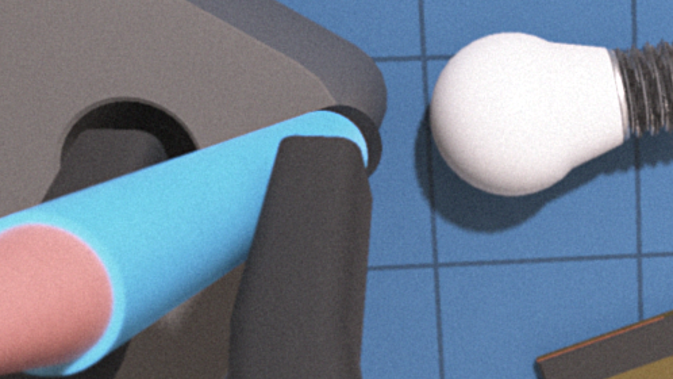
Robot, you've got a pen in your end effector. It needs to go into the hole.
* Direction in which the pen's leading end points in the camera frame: [0.02, -0.19, 0.98]
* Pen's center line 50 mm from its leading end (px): [200, 216]
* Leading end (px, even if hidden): [343, 145]
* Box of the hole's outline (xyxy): [58, 101, 199, 236]
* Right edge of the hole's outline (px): [199, 169]

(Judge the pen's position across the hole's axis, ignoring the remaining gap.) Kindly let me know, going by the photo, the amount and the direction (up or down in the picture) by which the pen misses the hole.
Up, 3.2 mm
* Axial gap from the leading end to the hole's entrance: 2.9 mm
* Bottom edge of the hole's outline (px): [134, 237]

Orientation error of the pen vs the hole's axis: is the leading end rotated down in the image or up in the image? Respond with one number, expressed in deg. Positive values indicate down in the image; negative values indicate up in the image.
0

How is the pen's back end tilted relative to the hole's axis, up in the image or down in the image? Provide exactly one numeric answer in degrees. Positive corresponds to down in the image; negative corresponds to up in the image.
0

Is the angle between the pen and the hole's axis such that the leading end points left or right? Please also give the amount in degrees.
Right, 7°

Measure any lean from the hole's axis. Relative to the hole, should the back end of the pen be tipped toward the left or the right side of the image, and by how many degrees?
Toward the right side, 7 degrees
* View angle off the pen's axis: 16°
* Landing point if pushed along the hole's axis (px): [345, 142]
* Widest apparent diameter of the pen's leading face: 68 px
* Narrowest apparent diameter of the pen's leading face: 64 px
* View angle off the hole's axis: 19°
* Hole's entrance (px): [129, 170]
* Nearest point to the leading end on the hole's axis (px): [122, 173]
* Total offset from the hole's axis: 28.0 mm
